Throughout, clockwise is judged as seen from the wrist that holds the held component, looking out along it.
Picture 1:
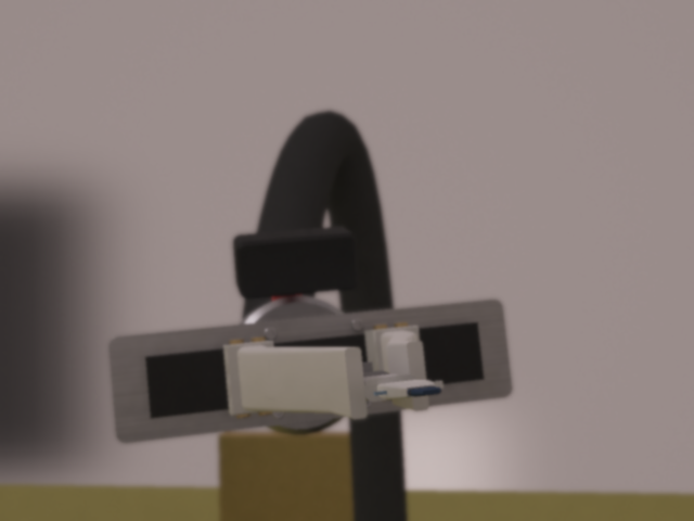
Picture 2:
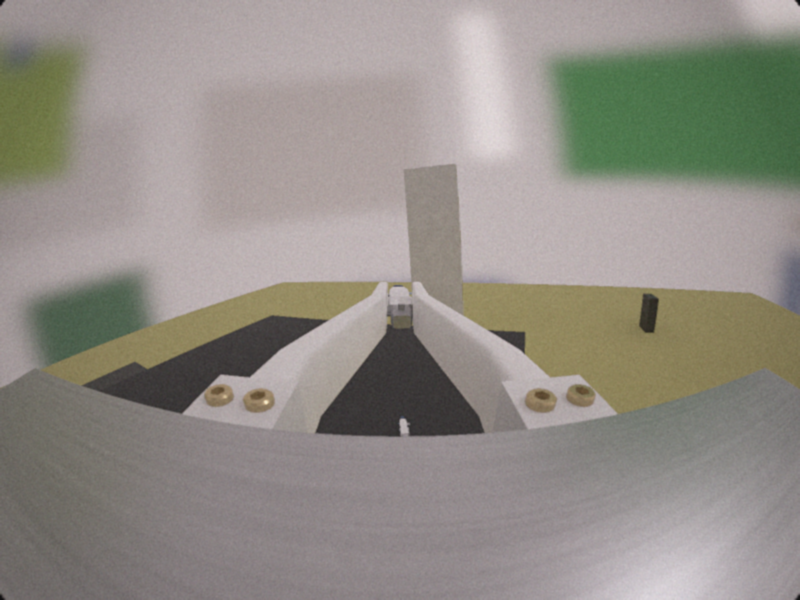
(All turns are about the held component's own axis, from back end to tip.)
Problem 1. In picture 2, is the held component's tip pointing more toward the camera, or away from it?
Away
